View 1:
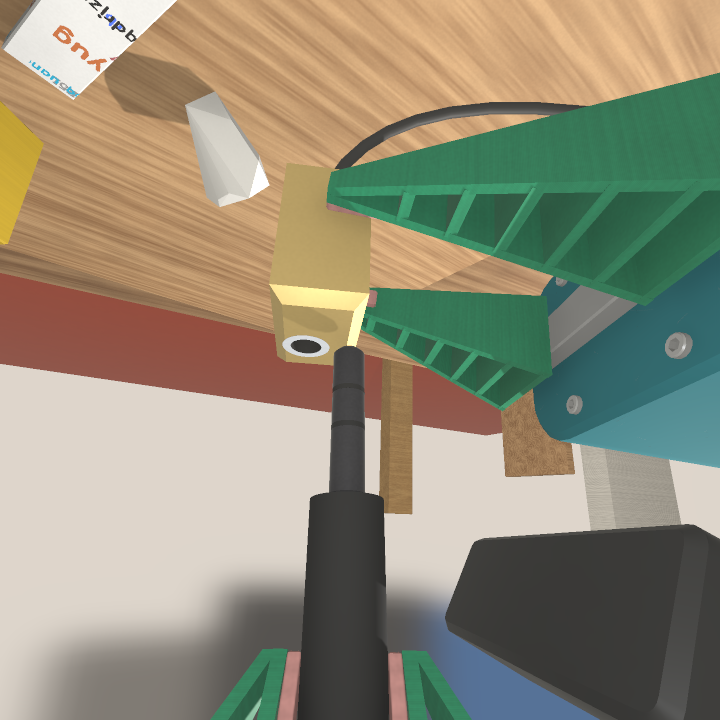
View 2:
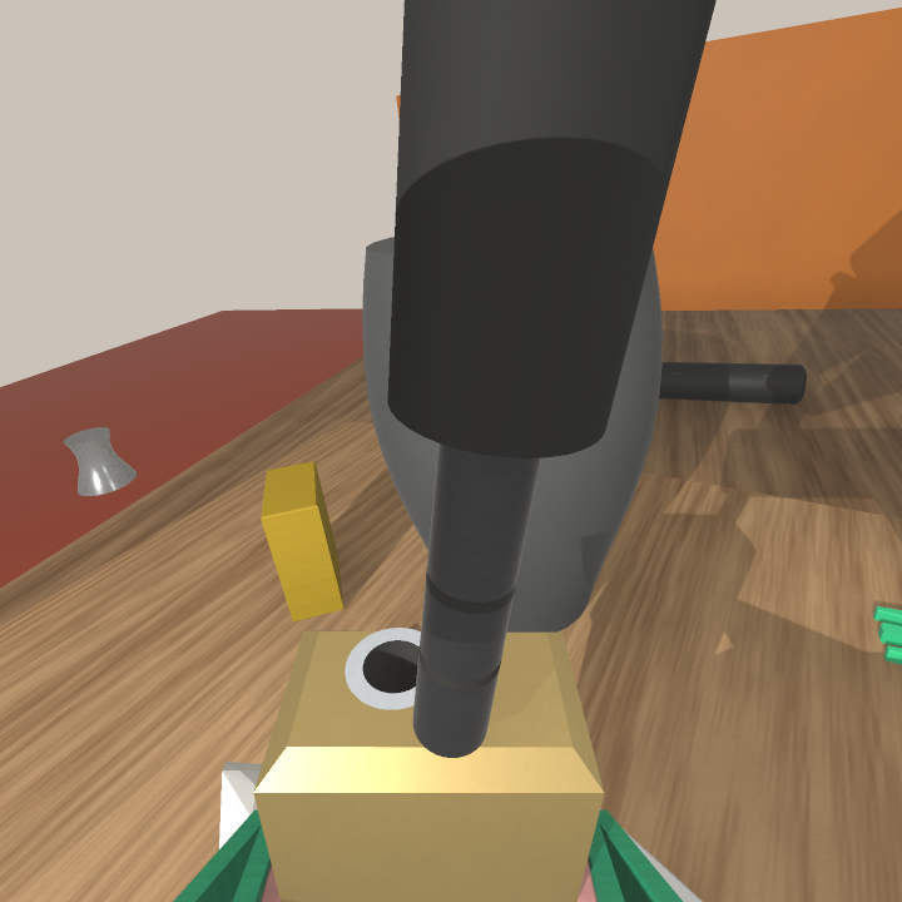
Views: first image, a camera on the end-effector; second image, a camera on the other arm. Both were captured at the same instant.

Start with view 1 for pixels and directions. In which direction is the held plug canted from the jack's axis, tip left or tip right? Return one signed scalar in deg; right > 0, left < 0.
-1.2

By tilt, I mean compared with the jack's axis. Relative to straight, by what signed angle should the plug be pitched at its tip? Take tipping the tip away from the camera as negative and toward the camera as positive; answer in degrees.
+4.3°

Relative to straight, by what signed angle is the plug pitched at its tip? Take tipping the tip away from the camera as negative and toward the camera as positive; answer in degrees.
-4.3°

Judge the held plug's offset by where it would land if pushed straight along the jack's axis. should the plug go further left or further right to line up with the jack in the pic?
further left

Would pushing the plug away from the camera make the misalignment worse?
No

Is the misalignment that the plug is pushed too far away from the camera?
No
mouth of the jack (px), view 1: [306, 346]
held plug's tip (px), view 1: [349, 351]
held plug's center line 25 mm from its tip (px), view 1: [347, 470]
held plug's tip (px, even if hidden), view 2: [449, 728]
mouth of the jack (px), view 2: [395, 665]
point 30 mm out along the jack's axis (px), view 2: [384, 391]
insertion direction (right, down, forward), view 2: [-0.02, 0.89, 0.45]
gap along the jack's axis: 2.9 mm
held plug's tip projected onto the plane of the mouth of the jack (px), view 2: [448, 750]
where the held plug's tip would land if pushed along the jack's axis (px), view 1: [349, 338]

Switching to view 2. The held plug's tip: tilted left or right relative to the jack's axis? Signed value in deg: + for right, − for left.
-4.3
